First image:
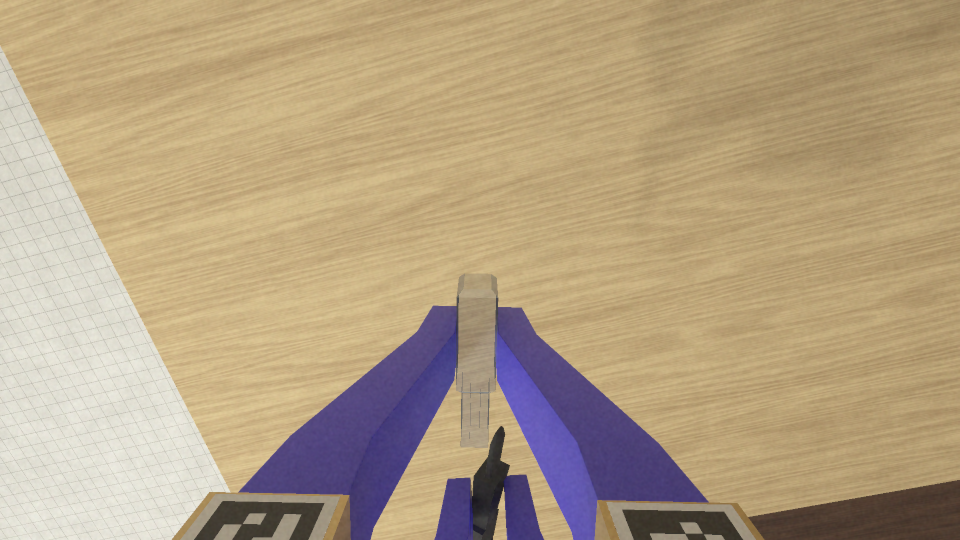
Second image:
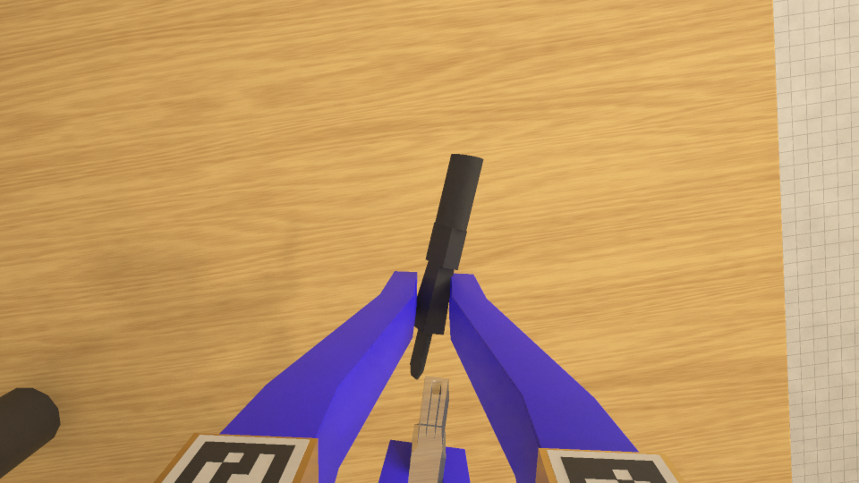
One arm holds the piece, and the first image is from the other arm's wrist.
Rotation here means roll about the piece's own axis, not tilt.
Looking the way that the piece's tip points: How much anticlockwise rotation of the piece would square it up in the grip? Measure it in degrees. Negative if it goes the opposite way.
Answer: -28
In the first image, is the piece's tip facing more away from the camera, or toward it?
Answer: toward
